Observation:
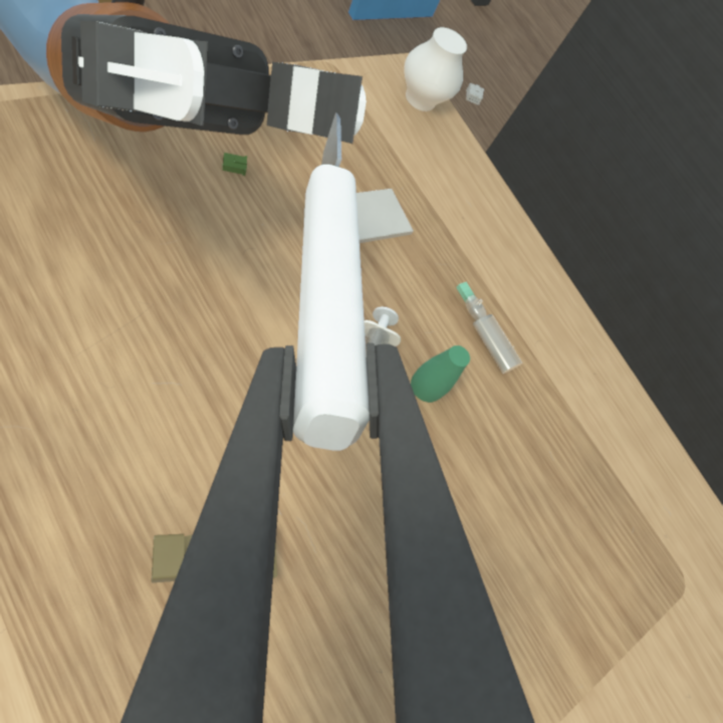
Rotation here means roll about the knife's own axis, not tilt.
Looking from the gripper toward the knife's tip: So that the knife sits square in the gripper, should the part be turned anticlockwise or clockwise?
Anticlockwise

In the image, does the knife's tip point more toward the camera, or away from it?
Away

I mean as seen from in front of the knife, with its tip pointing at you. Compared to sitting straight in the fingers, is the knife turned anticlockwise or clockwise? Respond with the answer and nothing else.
Anticlockwise

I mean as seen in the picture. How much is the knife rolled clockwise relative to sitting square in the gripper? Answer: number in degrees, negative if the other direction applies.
+19.8
